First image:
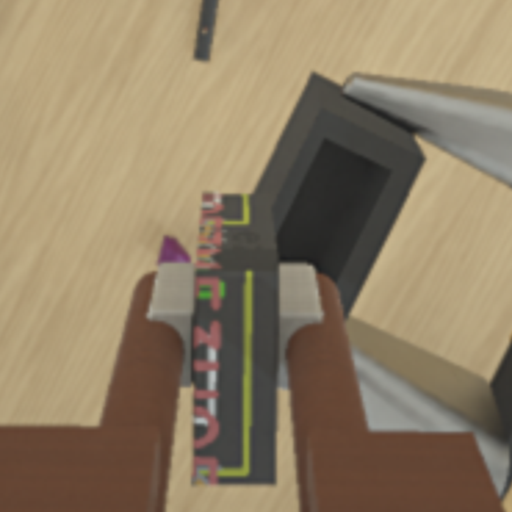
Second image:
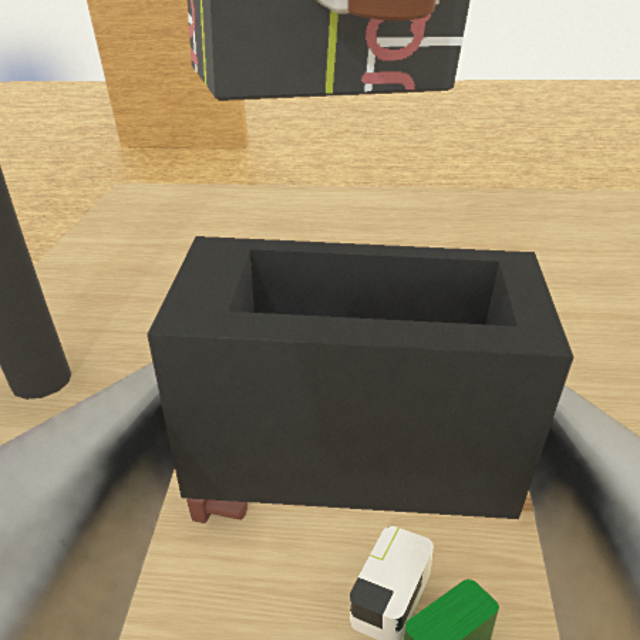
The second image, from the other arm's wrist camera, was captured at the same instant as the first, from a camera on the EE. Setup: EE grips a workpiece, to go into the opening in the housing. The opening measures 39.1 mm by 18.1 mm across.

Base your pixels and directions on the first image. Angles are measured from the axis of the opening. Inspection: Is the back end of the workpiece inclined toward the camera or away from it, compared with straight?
The back end is inclined 2.3° toward the camera.
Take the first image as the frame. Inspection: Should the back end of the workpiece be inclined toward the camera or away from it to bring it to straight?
The back end should be inclined 2.3° away from the camera.
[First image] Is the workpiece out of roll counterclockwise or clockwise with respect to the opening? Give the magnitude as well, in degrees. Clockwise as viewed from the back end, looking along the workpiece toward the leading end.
counterclockwise, 24.8°
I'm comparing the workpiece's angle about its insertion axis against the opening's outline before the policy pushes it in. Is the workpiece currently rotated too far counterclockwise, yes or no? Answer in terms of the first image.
Yes.
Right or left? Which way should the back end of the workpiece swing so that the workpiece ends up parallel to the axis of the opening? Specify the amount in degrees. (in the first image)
left, 2.6°
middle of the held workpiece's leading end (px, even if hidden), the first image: (234, 276)
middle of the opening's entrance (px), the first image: (322, 226)
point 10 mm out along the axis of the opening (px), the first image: (326, 247)
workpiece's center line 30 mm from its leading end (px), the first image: (235, 364)
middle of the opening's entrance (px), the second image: (372, 284)
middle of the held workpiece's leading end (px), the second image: (323, 81)
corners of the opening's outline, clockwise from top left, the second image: (249, 249), (499, 261), (517, 326), (228, 311)
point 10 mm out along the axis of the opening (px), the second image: (377, 219)
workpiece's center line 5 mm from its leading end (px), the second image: (325, 42)
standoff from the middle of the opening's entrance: 22 mm
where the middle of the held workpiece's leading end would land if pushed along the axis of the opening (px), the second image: (322, 227)
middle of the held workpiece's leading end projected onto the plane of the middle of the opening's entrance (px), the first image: (238, 225)
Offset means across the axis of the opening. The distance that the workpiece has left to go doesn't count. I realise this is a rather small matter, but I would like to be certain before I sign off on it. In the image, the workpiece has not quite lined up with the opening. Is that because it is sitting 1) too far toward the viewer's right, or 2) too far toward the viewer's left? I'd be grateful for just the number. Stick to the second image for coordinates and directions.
2
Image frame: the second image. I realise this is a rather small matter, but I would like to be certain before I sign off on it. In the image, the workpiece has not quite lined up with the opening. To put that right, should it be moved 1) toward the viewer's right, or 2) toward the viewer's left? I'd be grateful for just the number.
1
